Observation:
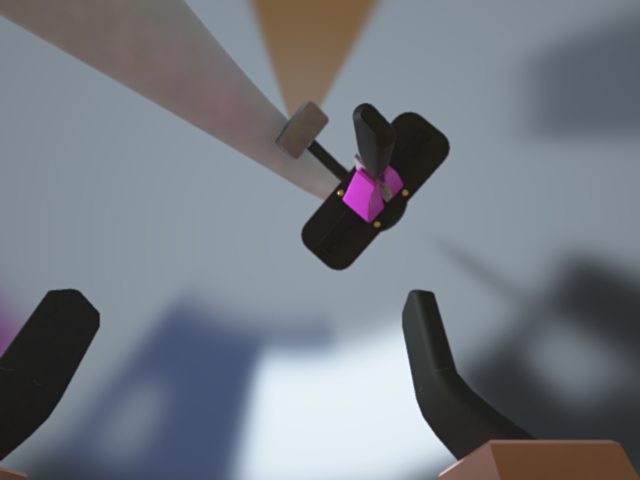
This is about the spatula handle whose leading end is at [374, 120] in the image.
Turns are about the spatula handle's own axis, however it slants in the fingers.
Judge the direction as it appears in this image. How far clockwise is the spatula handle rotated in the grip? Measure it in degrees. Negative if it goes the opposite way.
7
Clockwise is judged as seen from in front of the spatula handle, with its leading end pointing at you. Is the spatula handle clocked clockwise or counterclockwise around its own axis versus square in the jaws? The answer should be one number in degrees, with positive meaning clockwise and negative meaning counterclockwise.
7
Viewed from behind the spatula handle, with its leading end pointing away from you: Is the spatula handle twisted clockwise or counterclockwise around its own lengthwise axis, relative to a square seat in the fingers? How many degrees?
Counterclockwise, 7 degrees
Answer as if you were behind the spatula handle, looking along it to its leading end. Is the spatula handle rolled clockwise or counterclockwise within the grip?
Counterclockwise
